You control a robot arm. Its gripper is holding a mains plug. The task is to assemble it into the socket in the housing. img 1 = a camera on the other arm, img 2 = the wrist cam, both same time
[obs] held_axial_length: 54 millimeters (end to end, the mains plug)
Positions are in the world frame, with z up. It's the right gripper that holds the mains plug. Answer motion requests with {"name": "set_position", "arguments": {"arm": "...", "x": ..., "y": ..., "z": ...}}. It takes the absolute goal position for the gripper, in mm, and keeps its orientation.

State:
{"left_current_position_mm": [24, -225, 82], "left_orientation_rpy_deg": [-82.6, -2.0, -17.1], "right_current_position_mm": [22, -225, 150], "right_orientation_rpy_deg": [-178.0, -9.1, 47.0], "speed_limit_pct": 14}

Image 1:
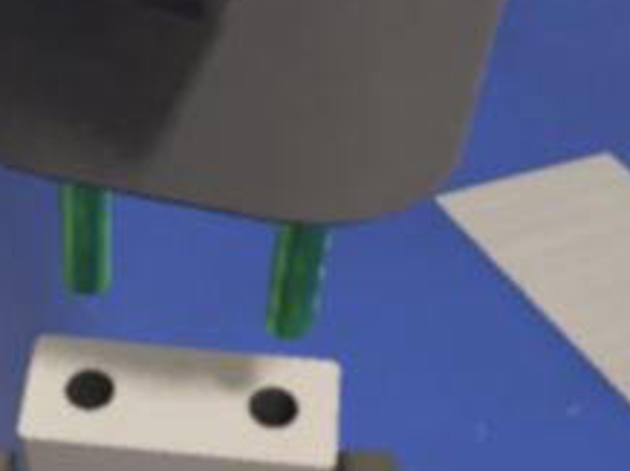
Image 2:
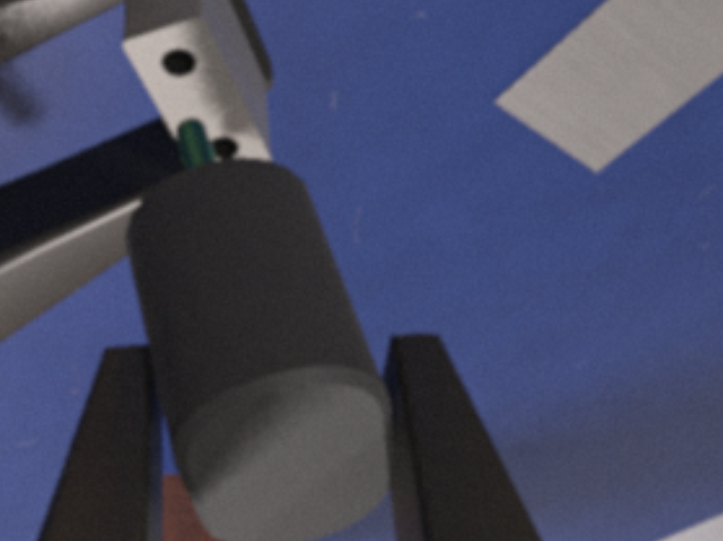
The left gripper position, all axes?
[24, -225, 82]
